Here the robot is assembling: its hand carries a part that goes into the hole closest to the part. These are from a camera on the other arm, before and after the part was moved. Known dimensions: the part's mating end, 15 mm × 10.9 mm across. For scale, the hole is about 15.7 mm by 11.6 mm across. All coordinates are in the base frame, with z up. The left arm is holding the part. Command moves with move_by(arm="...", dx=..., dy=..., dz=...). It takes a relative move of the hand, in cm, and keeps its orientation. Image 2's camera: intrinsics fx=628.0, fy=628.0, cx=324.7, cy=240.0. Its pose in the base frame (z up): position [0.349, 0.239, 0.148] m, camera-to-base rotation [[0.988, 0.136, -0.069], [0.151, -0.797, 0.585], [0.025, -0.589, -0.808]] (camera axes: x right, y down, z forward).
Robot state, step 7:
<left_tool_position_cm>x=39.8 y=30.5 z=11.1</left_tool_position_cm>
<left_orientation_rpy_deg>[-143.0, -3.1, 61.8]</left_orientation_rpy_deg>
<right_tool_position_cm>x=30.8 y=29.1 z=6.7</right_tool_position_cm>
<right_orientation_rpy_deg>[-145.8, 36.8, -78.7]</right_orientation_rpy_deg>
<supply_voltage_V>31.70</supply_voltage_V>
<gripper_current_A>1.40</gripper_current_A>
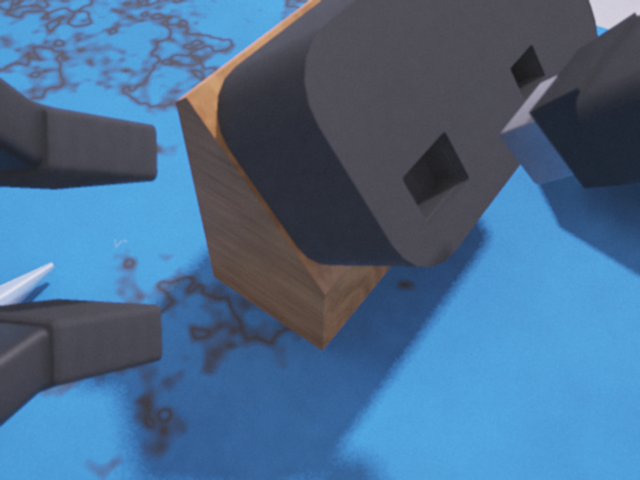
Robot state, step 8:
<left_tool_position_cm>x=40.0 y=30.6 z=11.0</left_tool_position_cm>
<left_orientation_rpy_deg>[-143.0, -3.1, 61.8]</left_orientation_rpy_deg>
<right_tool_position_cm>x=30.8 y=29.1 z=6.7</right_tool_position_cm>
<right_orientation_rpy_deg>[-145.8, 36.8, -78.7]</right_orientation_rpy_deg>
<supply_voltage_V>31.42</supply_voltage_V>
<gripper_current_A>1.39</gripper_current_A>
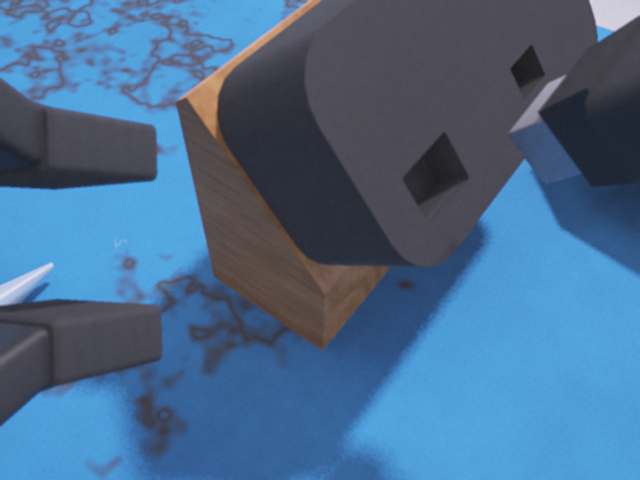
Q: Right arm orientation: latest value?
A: [-145.8, 36.8, -78.7]

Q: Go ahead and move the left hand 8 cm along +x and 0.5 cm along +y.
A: move_by(arm="left", dx=8.0, dy=0.5, dz=0.0)

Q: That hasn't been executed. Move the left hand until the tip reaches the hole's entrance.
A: move_by(arm="left", dx=-1.6, dy=0.1, dz=-1.5)
